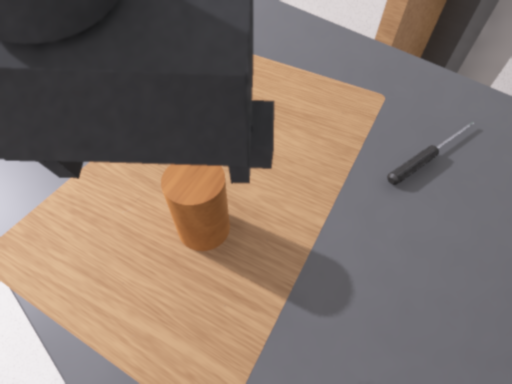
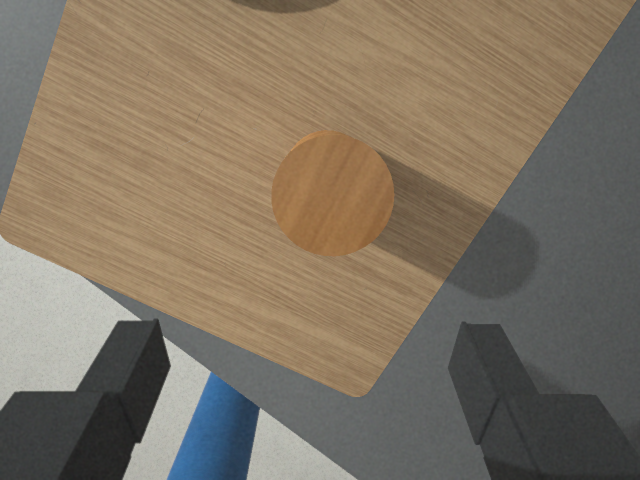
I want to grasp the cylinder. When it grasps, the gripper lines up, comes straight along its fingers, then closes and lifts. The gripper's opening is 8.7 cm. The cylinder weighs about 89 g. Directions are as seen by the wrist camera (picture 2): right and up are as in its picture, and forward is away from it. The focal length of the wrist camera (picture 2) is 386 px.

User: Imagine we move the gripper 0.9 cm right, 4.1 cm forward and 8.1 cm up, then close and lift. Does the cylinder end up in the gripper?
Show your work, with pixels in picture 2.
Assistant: Open fingertips: (228, 116) and (442, 120)
Their height above the table: 6.6 cm
Way in: clear.
The fingers overlap it by 1.2 cm from their tips.
They meet a corner or a slope.
That's too steep for friction to hold.
Answer: No.
